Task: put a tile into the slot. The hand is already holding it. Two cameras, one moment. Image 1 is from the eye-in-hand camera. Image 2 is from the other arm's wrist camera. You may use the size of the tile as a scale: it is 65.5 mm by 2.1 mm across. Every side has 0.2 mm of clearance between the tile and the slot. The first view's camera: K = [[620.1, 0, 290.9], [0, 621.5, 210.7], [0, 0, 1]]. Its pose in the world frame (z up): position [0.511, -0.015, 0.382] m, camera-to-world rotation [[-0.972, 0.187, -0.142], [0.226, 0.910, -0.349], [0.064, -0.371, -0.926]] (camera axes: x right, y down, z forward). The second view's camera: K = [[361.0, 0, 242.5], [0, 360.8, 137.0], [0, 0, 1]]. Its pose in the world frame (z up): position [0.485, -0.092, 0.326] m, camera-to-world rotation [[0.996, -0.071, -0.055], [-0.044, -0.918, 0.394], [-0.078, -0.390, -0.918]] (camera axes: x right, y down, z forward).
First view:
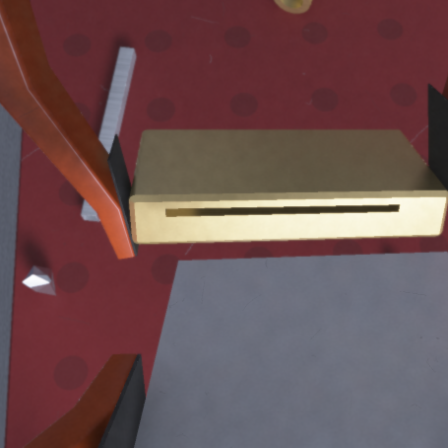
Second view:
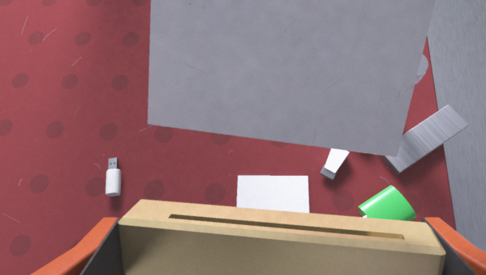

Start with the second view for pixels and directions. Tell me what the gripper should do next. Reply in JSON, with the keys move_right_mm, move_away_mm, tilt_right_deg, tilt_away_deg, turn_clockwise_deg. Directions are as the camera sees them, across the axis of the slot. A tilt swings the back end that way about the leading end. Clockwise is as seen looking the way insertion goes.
{"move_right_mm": 3.5, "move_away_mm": 0.1, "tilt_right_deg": -6, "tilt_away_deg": 1, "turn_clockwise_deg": 4}
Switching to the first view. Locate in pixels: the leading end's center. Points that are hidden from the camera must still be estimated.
[313, 259]
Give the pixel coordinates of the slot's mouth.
[285, 210]
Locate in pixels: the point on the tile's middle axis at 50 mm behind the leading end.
[330, 418]
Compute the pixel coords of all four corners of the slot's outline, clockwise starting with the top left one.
[166, 208], [399, 204], [398, 212], [166, 217]
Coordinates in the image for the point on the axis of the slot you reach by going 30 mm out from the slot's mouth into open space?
[302, 271]
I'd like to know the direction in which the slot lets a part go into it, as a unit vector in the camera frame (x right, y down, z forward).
[-0.14, -0.48, 0.86]
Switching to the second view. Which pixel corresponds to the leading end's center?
[269, 139]
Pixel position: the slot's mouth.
[280, 225]
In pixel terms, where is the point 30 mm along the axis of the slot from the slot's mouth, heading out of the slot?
[282, 122]
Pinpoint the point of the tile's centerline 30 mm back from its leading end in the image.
[285, 20]
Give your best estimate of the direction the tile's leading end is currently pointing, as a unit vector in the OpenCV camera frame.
[-0.10, 0.95, 0.30]
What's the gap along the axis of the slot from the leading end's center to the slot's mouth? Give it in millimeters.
25.4 mm
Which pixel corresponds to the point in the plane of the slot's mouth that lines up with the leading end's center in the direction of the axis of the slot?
[267, 225]
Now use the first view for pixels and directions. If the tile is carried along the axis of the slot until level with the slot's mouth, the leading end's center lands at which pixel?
[298, 209]
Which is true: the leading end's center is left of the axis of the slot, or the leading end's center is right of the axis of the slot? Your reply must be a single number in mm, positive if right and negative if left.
3.4
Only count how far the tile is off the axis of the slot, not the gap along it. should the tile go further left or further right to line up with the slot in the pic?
further left
